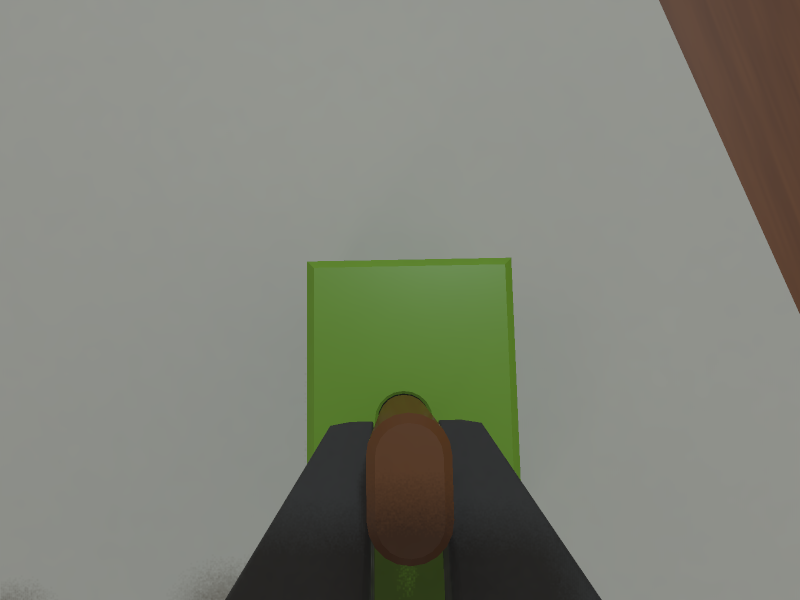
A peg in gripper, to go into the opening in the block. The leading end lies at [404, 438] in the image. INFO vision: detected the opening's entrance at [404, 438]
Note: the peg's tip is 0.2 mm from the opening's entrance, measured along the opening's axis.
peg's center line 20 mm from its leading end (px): [405, 453]
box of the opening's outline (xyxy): [377, 394, 430, 483]
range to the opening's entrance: 11.8 cm
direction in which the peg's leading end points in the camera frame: [-0.01, 0.12, 0.99]
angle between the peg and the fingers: 62°
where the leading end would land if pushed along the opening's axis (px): [404, 438]
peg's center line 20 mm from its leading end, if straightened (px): [405, 453]

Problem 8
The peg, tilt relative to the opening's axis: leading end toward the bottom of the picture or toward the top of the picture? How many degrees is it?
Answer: 0°

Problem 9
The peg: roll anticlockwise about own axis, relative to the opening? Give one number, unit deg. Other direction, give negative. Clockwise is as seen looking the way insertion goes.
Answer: 0

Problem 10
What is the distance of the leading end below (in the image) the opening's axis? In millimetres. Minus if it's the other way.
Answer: 0
